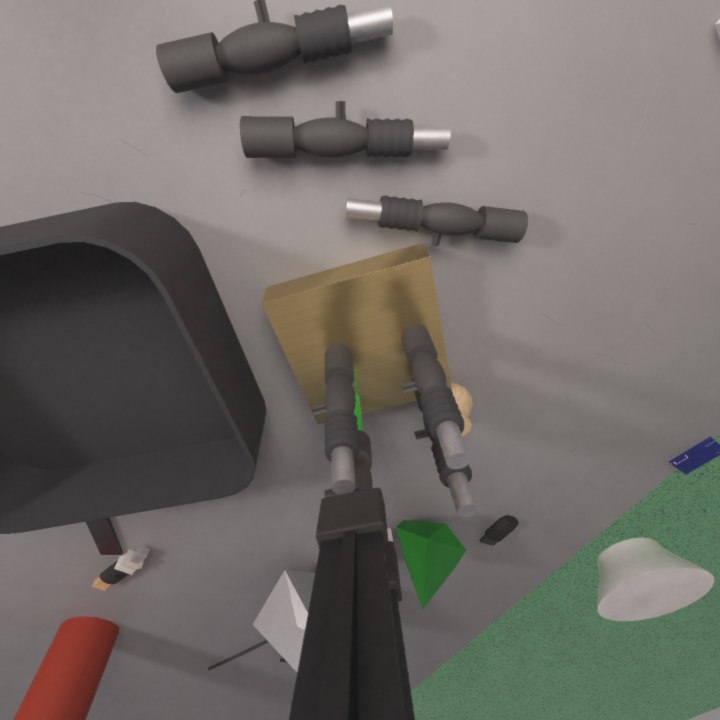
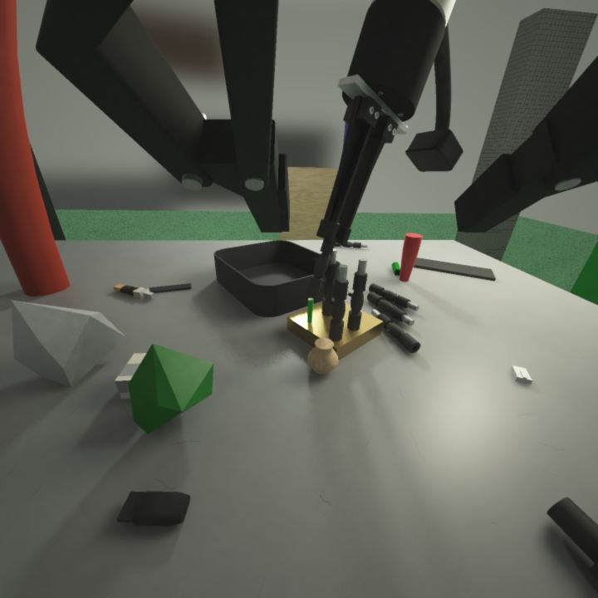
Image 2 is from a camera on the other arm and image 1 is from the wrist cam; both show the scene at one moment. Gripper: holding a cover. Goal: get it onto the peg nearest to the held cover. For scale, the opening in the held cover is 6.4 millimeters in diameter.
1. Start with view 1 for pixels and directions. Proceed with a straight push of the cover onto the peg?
Not yet. Swing the cover's rear end 3 degrees right and 20 degrees farther from the camera, pivoting on its leading end. Move the cover 0.7 mm right and 1.0 mm farther from the camera. Then guide it straight on.
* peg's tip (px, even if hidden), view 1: [357, 435]
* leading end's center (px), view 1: [356, 442]
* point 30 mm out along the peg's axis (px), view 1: [361, 487]
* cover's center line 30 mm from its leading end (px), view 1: [355, 478]
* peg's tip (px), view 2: [310, 299]
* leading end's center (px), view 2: [311, 294]
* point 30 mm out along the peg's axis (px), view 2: [312, 273]
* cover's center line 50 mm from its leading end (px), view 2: [326, 249]
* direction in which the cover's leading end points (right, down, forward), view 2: [-0.30, 0.92, 0.25]
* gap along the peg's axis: 5.3 mm
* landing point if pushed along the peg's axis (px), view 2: [311, 298]
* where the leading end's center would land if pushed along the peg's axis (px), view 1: [355, 434]
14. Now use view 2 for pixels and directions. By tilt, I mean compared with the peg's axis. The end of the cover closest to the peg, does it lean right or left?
It leans left.
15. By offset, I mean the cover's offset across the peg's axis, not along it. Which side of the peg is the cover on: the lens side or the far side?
the far side
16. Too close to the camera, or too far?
Too far.
